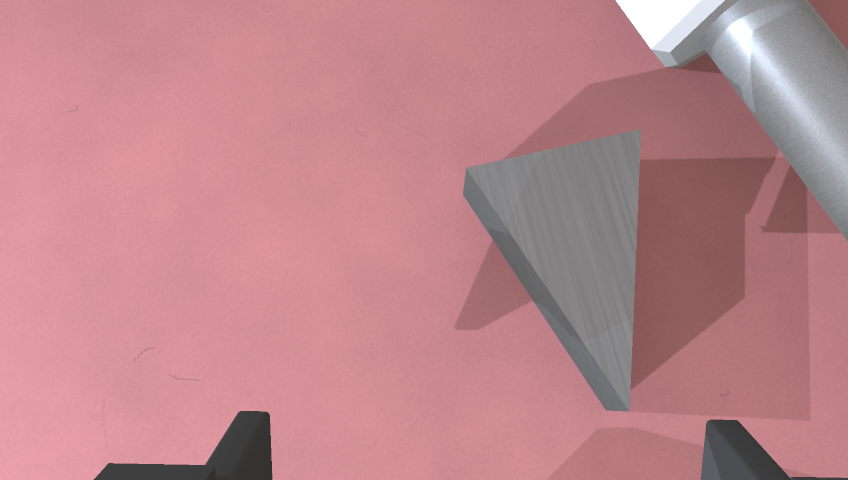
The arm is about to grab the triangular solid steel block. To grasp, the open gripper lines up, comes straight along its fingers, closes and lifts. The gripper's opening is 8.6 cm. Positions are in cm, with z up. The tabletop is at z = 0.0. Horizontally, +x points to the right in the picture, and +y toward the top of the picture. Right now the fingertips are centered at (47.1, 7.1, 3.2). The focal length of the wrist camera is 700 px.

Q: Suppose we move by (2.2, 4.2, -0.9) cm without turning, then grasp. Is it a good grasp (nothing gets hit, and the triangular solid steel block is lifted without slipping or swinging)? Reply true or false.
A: false

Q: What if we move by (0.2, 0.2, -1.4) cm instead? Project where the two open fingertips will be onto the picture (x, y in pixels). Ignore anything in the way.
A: (297, 439) and (684, 446)

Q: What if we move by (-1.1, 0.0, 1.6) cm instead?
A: (195, 458) and (671, 467)

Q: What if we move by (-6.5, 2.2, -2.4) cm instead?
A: (35, 351) and (386, 357)

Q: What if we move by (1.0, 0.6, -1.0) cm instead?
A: (328, 419) and (723, 426)
